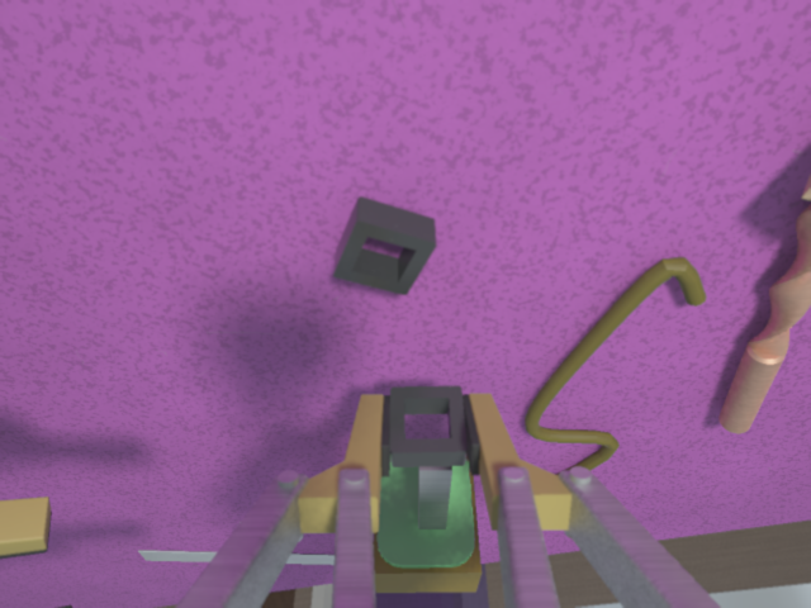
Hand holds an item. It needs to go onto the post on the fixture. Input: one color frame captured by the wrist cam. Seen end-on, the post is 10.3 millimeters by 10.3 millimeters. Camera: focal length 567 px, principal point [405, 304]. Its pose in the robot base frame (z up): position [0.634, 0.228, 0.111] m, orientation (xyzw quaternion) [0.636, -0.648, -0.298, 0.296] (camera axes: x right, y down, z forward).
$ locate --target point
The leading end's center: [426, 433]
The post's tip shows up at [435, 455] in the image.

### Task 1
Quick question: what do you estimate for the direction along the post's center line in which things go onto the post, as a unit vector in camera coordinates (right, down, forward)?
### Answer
[0.02, 0.65, 0.76]

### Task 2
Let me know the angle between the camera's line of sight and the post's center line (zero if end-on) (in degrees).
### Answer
25°

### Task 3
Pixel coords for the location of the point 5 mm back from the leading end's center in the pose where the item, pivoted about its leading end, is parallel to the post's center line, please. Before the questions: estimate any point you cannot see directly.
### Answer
[427, 425]

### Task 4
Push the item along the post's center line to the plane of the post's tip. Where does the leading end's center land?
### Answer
[426, 455]

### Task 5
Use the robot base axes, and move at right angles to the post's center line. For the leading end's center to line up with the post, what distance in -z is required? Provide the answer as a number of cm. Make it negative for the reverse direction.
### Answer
0.02

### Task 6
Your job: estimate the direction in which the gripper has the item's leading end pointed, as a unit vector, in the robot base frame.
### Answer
[-1.00, 0.00, 0.00]

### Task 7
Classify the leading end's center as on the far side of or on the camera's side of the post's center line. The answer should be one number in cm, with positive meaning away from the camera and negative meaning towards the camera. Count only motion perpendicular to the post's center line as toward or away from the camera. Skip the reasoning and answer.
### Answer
-0.04

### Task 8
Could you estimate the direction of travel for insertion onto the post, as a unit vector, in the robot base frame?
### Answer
[-1.00, 0.00, 0.00]

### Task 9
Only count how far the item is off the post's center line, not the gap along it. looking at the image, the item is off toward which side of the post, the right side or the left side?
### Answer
the left side

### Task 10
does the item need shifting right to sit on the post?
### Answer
yes

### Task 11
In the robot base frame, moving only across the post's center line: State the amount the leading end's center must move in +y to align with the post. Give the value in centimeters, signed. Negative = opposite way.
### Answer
-0.29

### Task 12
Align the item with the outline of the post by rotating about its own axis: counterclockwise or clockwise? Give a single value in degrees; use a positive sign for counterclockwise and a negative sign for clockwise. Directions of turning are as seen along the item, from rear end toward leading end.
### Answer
0

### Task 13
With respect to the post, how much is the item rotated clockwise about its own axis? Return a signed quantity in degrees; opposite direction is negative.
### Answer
0

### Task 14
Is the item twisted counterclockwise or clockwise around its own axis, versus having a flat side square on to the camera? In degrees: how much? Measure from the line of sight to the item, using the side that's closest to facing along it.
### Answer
Counterclockwise, 3°

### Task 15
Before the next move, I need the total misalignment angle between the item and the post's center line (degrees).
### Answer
0°
